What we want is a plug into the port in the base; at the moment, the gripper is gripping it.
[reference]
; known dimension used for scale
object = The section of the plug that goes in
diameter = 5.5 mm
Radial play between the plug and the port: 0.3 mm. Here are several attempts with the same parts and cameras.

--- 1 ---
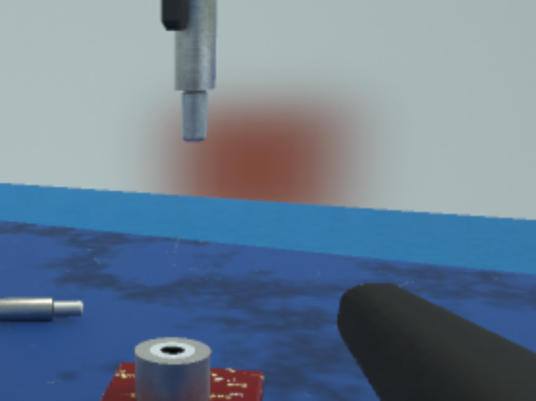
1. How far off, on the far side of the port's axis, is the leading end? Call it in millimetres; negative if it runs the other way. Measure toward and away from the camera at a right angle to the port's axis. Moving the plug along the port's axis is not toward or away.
-4.3
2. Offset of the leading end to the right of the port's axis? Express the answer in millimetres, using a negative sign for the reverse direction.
4.3
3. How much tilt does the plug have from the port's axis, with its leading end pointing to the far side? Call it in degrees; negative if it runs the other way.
0

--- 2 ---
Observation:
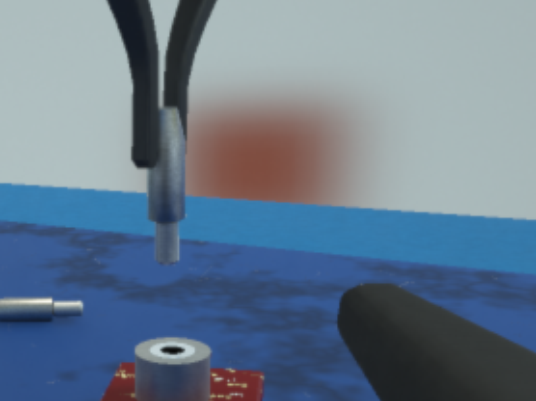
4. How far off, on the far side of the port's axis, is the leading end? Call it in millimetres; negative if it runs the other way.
0.6
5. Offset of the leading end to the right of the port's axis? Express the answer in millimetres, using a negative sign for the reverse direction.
-1.3
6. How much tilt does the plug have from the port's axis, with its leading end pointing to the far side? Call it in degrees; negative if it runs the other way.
3

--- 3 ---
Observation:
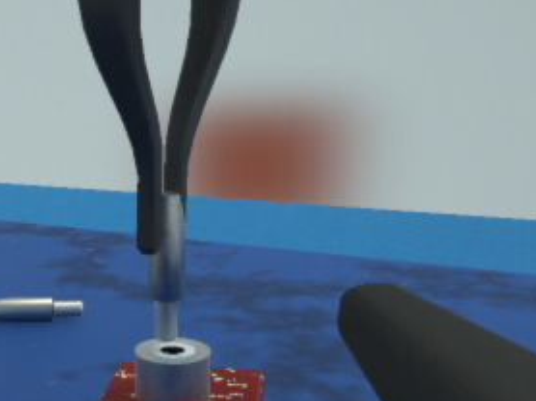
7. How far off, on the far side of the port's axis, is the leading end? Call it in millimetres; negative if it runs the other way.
1.1
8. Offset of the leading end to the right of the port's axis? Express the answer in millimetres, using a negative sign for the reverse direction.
-1.5
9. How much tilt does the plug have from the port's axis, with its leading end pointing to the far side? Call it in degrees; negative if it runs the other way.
0

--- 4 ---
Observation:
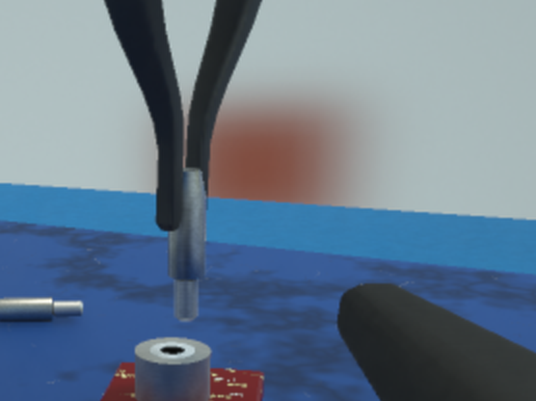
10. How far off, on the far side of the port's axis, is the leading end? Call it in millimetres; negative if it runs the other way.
0.6
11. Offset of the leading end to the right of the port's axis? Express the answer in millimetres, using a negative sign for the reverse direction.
3.1
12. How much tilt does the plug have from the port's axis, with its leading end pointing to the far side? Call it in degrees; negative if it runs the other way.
0

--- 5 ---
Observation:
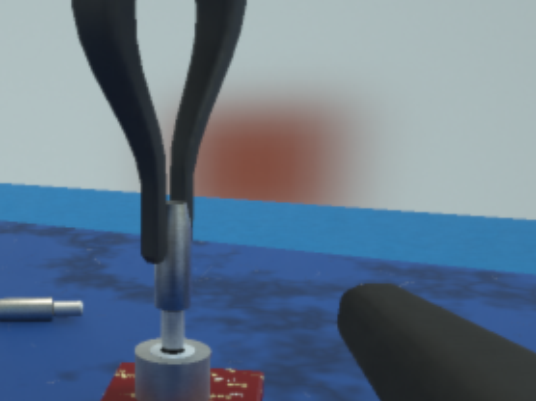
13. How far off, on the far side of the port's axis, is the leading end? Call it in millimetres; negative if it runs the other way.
0.0
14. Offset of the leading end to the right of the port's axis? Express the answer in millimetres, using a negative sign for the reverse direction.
0.0
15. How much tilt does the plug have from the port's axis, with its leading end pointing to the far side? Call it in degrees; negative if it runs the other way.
0
